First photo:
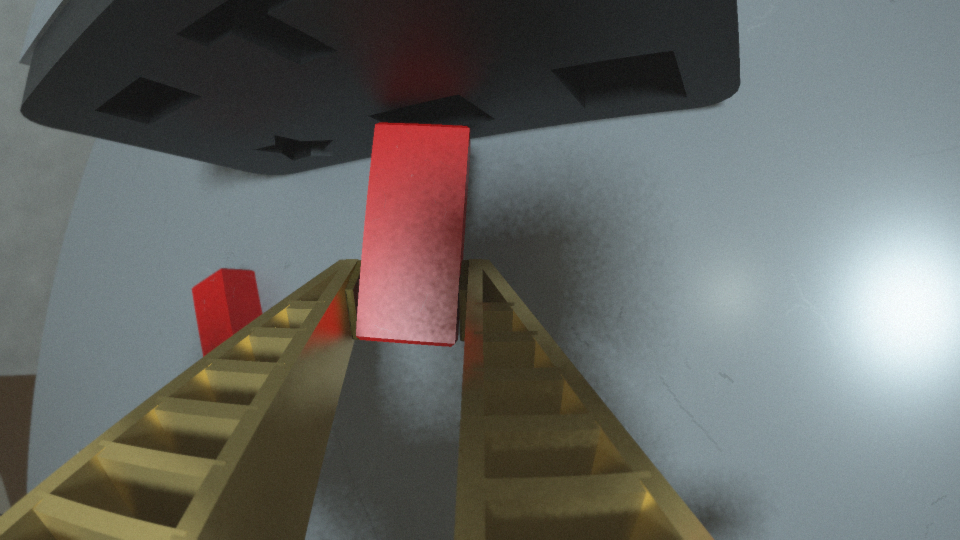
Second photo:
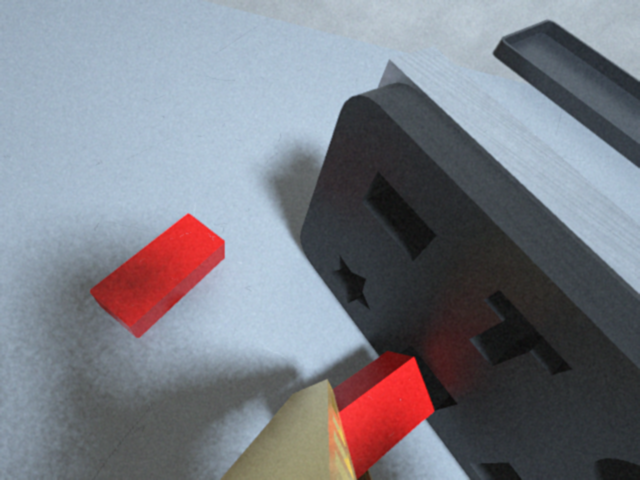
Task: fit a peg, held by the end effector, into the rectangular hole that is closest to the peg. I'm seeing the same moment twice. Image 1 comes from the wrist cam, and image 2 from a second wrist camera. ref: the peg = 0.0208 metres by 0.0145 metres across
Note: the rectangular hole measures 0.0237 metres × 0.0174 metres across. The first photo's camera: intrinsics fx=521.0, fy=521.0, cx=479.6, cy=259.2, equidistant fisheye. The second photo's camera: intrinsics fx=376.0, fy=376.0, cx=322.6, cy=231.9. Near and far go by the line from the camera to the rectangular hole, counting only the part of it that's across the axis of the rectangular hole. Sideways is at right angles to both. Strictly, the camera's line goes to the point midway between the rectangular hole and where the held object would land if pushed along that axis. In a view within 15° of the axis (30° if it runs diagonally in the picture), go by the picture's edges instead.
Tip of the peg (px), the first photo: (425, 133)
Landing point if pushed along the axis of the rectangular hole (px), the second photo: (417, 373)
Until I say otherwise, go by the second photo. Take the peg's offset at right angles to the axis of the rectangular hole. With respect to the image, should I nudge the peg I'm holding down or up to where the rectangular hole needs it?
down
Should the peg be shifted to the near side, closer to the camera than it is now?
Yes
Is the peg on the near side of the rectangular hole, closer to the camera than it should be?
No
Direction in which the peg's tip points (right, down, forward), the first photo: [0.06, -0.99, 0.10]
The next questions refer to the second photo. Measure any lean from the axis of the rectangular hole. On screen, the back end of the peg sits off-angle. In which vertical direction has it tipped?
Up
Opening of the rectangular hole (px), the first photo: (432, 117)
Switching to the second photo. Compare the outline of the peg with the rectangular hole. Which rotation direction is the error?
Clockwise
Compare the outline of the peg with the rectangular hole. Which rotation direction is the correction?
Counterclockwise
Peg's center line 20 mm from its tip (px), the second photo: (371, 410)
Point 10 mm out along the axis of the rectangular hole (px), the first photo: (431, 158)
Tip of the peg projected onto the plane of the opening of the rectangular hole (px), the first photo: (425, 120)
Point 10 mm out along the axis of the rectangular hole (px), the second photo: (404, 395)
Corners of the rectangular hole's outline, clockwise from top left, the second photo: (393, 357), (411, 345), (458, 404), (434, 411)
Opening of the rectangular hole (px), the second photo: (423, 378)
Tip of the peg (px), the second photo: (411, 378)
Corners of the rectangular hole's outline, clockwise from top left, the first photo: (367, 115), (458, 94), (495, 119), (411, 135)
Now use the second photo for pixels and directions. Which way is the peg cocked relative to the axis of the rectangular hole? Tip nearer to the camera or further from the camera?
Further
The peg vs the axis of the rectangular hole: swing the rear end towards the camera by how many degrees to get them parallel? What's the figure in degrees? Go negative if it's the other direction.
-3
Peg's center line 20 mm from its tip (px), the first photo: (418, 218)
